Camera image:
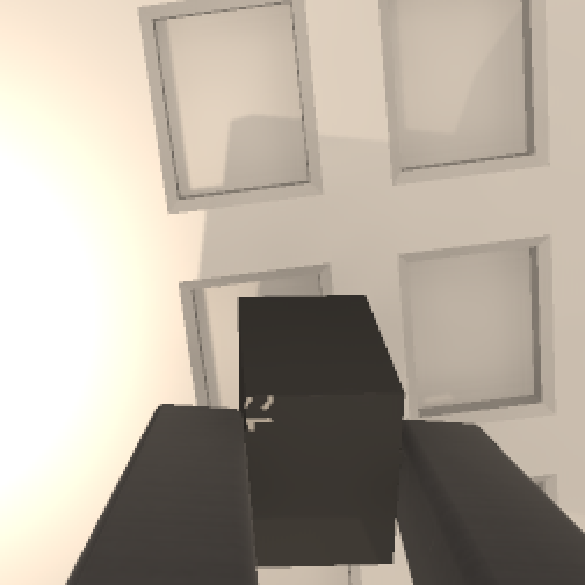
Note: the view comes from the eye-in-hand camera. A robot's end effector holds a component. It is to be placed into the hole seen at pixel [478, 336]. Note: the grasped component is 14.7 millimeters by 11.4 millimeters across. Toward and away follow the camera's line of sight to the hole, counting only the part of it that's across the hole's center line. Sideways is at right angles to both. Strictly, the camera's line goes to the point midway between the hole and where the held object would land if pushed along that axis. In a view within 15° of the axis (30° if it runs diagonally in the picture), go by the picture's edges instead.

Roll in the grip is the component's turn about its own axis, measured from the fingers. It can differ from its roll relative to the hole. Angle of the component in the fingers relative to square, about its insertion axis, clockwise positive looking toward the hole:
-5.4°

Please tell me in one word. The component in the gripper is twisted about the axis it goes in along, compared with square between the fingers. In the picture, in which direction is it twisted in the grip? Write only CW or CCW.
CCW

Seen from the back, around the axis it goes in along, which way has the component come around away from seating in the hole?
Clockwise

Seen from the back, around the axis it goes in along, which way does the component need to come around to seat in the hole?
Counterclockwise

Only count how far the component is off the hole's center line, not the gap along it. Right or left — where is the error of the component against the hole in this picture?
Left

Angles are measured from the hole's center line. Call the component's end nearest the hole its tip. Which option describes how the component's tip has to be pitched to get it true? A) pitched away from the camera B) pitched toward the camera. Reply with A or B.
A
